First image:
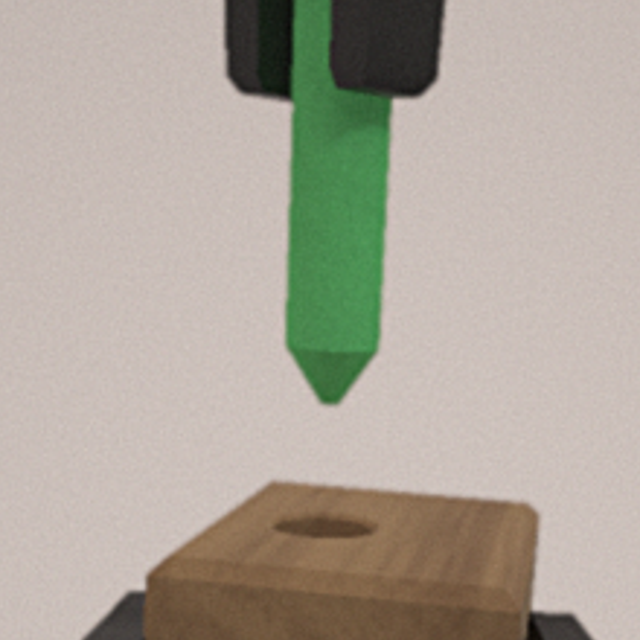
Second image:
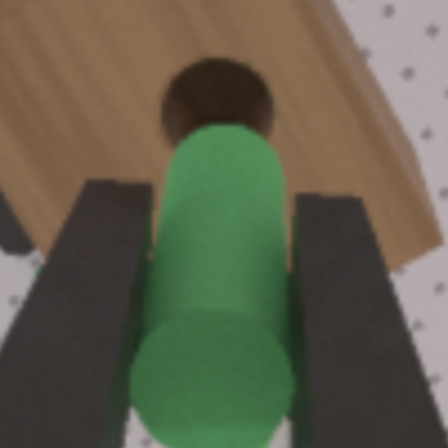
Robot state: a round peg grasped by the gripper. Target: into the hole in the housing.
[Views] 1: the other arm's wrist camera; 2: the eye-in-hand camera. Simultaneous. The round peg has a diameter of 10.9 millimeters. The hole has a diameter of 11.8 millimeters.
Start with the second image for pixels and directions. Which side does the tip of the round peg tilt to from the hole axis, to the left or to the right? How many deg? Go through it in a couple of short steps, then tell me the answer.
Tip at [226, 162]
50 mm back along its center line: [213, 351]
If it were straight, that would be at [213, 351]
The difference has a component of 0.0 px to the left
At about 14.36 px/mm, that's 0.0 / 14.36 = 0.0 mm
Its back end leans asin(0.0 / 50) = 0° that way
=> 0°
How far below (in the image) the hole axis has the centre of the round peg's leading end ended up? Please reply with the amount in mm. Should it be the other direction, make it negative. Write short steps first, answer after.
Tip at [226, 162], hole at [217, 115]
Gap along the axis ≈ 13.9 mm
Pushed straight in, it lands at [228, 127]
Its miss has a component of 12.7 px toward the bottom of the picture
Scale that way ≈ 9.38 px/mm
Offset = 12.7 / 9.38 = 1.4 mm
=> 1.4
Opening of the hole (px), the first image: [324, 524]
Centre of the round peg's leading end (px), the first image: [329, 404]
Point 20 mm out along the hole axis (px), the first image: [331, 352]
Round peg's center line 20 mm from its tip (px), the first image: [337, 224]
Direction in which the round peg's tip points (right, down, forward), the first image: [-0.05, 0.97, 0.25]
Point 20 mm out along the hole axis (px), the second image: [213, 166]
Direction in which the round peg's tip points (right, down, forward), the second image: [-0.01, -0.25, 0.97]
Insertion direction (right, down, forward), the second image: [-0.01, -0.25, 0.97]
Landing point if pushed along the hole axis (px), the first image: [324, 521]
